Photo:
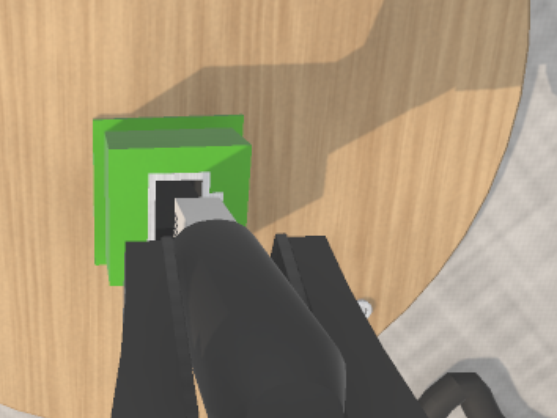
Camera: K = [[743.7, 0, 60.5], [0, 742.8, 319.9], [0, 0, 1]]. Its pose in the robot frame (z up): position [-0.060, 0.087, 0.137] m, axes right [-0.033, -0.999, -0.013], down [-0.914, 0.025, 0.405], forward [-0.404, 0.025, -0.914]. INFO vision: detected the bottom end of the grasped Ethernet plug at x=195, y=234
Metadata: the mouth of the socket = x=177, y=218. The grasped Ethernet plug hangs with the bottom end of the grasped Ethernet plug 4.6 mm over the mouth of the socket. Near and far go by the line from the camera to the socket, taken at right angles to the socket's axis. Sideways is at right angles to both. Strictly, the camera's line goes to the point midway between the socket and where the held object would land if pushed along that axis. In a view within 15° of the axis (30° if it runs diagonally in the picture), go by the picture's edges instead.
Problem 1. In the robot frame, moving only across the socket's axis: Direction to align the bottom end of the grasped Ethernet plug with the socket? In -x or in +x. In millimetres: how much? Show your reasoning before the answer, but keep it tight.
Move right ≈ -1.4 mm, along [0.45, -0.89, 0.00]
Move away from the camera ≈ -2.0 mm, along [-0.89, -0.45, 0.00]
x: -1.4 × 0.45 + -2.0 × -0.89 = 1.2 mm
Final answer: +x, 1.2 mm

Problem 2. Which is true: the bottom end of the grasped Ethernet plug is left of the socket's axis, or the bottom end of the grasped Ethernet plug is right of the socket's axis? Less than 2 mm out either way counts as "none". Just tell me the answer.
none

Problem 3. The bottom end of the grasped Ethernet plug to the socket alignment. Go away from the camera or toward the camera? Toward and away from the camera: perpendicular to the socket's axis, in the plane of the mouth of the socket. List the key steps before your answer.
Tip at x=195, y=234, socket at x=177, y=218
Gap along the axis ≈ 4.6 mm
Pushed straight in, it lands at x=190, y=225
Its miss has a component of 12.1 px away from the camera
Scale that way ≈ 5.94 px/mm
Offset = 12.1 / 5.94 = 2.0 mm
Final answer: Toward

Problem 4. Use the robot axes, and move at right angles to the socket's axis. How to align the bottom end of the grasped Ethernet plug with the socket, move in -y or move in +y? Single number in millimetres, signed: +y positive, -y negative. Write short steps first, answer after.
Move right ≈ -1.4 mm, along [0.45, -0.89, 0.00]
Move away from the camera ≈ -2.0 mm, along [-0.89, -0.45, 0.00]
y: -1.4 × -0.89 + -2.0 × -0.45 = 2.1 mm
Final answer: 2.1

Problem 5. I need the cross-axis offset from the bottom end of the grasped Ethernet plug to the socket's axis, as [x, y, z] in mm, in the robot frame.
[1.2, 2.1, 0.0]

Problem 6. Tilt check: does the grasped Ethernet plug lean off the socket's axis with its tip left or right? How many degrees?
0 degrees

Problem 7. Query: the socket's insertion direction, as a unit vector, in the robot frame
[0.00, 0.00, -1.00]

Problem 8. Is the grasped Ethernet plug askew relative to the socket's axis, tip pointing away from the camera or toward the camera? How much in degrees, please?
0 degrees

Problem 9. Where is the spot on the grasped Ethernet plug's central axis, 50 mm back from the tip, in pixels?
x=276, y=394

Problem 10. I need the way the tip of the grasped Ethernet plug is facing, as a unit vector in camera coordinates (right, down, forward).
[0.01, -0.40, 0.91]

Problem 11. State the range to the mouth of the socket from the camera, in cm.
12.1 cm

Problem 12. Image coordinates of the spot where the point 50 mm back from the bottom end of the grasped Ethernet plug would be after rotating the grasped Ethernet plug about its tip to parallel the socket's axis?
x=277, y=394
